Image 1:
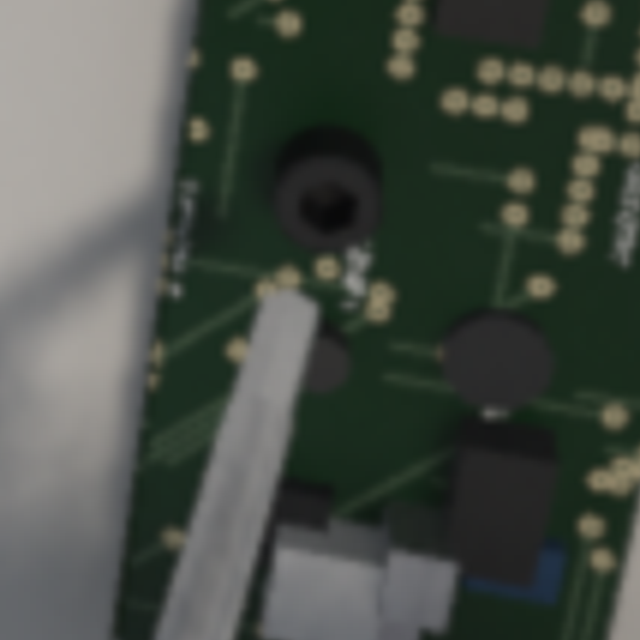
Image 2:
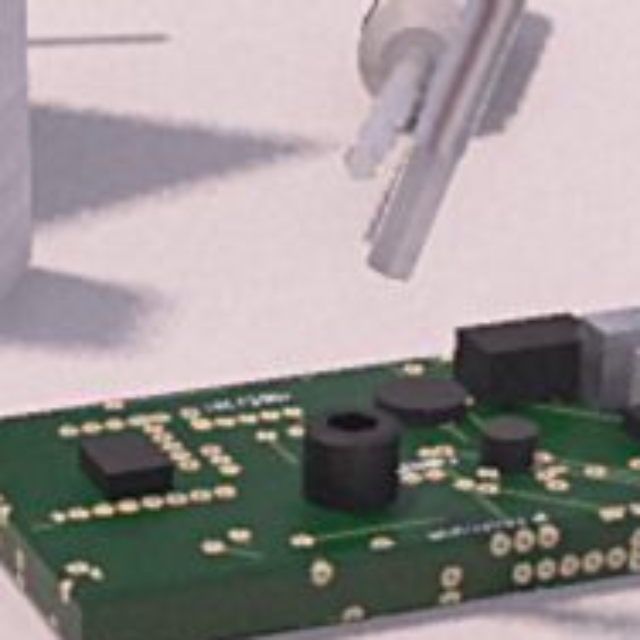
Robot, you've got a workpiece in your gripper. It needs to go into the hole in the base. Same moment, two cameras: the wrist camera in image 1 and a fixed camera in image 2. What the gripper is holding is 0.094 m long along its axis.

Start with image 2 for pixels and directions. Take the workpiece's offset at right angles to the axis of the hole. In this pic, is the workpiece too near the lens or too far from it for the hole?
Too near
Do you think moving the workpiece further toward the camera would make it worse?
Yes
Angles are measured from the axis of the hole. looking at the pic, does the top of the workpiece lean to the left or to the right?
right
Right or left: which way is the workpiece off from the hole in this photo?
It's off to the right.
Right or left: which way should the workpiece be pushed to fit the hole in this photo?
It should be pushed to the left.
